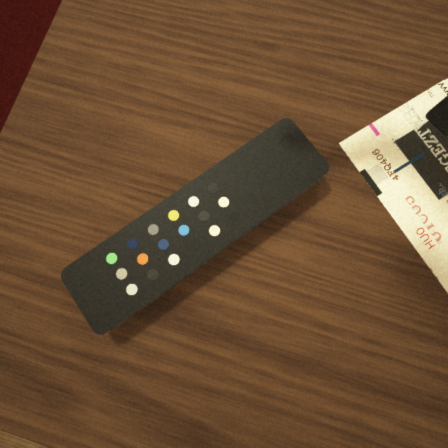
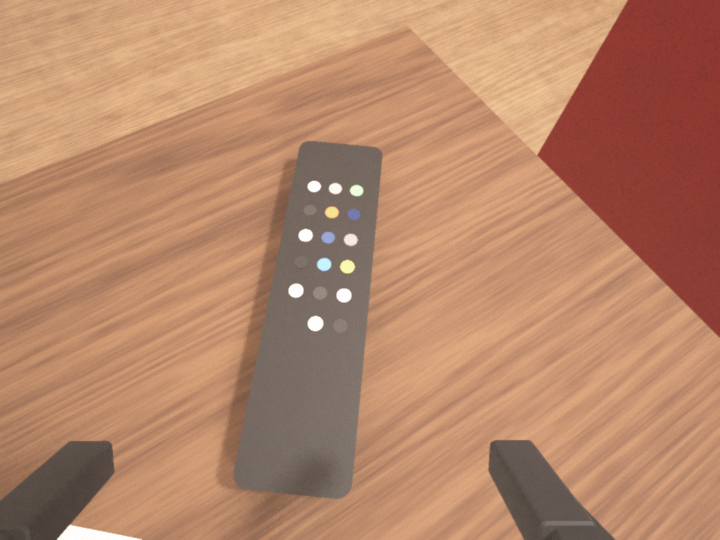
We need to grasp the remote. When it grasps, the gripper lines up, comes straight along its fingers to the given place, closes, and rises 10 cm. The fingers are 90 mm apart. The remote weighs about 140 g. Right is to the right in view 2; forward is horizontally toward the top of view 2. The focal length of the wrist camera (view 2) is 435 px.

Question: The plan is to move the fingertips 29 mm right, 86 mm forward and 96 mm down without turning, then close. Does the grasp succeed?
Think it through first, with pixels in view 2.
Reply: Open fingertips: (297, 289) and (468, 290)
Their height above the table: 9 mm
Way in: a finger hits the remote at (275, 303).
Answer: No.
